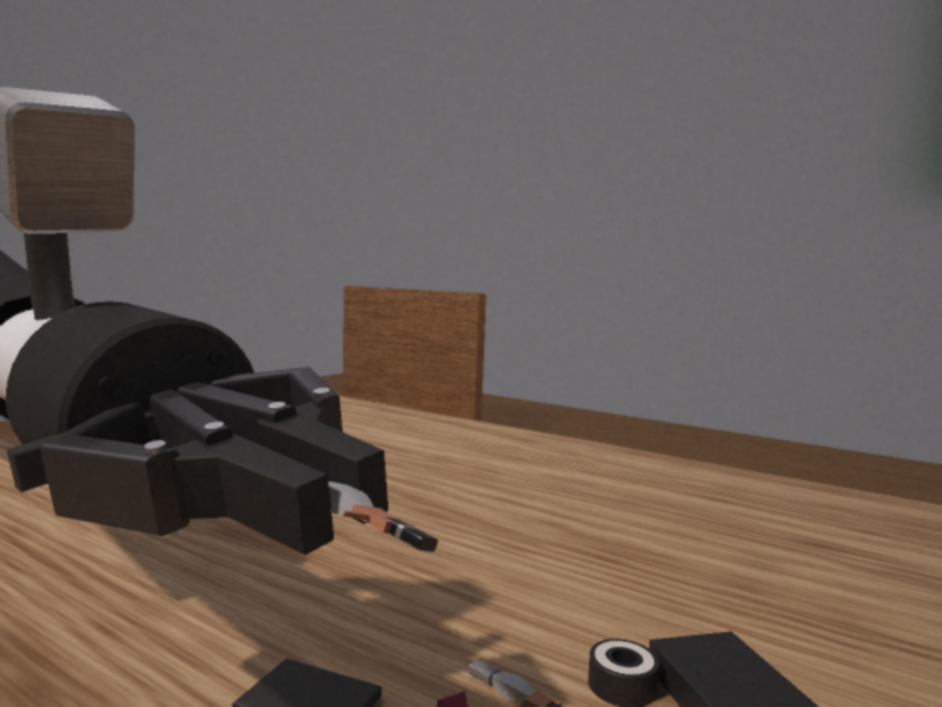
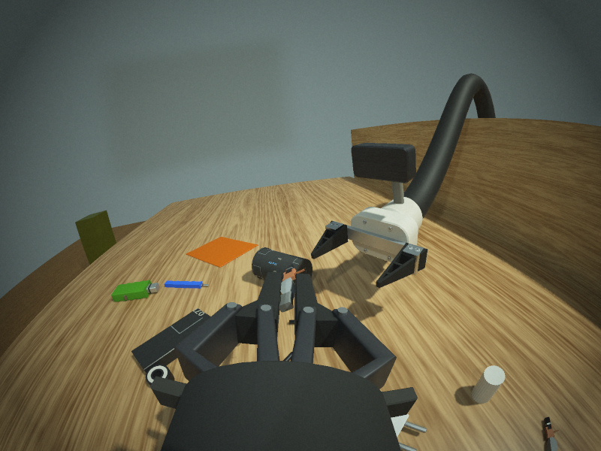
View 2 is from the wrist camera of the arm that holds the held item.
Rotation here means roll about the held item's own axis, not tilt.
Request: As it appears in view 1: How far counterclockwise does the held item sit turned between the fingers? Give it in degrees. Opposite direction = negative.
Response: -30
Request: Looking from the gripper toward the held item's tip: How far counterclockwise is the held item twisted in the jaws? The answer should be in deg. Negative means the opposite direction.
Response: 30
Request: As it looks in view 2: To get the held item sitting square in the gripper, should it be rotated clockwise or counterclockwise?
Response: Clockwise
